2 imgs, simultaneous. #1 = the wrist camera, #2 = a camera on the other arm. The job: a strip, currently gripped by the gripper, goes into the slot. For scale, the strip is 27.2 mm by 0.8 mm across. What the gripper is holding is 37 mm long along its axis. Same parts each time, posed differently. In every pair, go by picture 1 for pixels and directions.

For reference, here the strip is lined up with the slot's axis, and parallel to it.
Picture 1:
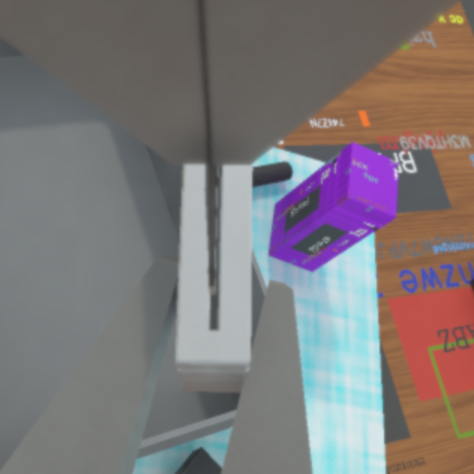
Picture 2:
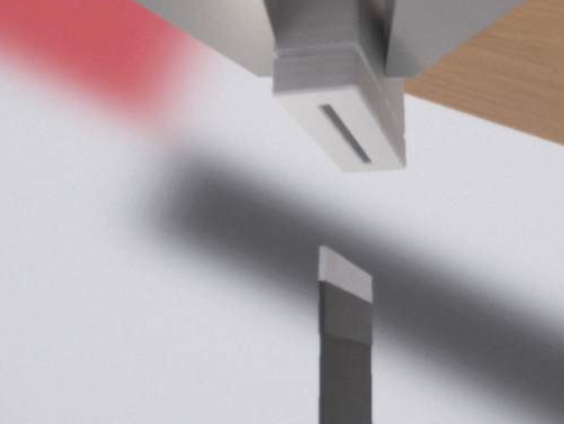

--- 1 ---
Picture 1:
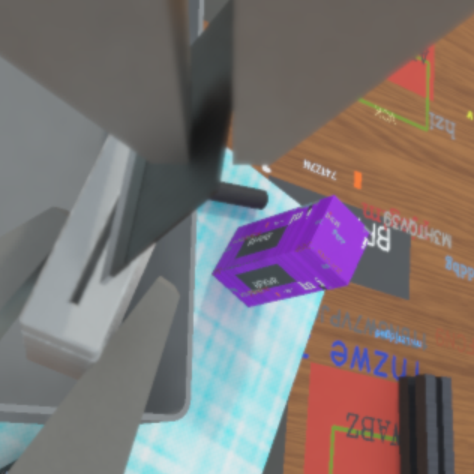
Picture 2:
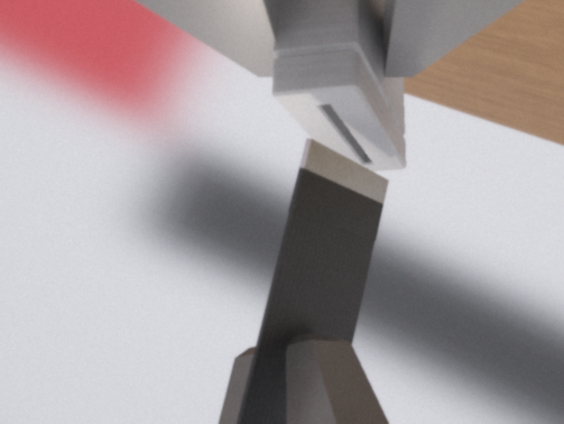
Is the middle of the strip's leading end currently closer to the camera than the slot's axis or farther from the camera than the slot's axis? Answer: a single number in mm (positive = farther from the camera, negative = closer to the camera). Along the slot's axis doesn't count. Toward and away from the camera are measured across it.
2.2

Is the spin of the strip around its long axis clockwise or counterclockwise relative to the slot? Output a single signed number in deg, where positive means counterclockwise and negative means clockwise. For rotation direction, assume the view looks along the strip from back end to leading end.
11

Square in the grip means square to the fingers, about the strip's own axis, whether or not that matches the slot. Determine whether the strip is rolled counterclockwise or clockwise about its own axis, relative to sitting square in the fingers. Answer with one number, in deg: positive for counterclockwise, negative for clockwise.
-8

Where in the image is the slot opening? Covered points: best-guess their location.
(115, 212)
